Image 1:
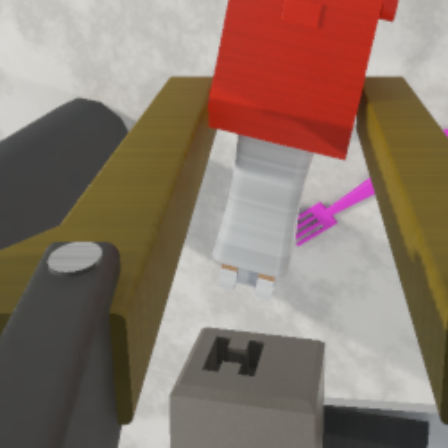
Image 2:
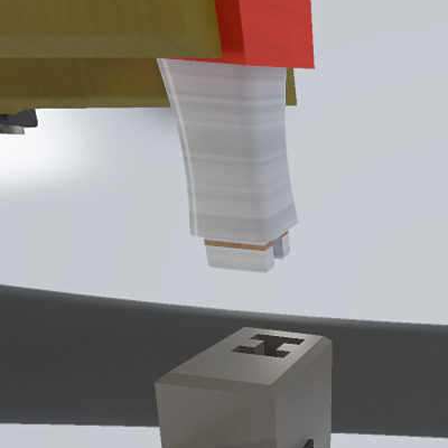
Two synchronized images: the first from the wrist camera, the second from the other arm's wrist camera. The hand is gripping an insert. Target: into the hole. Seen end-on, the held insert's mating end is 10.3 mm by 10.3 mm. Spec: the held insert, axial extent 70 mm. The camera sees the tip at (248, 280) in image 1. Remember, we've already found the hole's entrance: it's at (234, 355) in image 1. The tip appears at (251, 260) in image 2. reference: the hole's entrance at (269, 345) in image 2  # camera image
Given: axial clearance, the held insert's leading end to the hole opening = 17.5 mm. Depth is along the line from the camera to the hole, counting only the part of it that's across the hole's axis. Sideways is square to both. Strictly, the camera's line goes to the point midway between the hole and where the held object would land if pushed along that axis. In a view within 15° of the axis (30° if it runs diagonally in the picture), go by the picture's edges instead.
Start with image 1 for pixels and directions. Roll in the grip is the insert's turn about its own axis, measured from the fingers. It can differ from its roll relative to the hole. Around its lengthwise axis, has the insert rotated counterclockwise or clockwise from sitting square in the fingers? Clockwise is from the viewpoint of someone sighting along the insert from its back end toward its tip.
clockwise
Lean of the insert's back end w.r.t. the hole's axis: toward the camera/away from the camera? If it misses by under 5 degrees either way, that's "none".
none
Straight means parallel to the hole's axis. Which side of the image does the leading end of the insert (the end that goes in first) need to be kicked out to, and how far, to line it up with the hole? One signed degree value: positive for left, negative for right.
-11°
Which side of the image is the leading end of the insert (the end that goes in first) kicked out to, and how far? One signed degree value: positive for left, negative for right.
11°
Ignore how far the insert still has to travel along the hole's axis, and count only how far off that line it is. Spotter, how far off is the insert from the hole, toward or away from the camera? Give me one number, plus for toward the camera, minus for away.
+2 mm
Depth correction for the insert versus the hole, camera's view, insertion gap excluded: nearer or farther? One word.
farther
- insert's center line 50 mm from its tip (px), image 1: (301, 33)
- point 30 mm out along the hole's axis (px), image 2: (265, 189)
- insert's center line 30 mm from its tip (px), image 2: (227, 75)
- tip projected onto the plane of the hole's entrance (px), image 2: (255, 349)
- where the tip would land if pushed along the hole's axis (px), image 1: (247, 361)
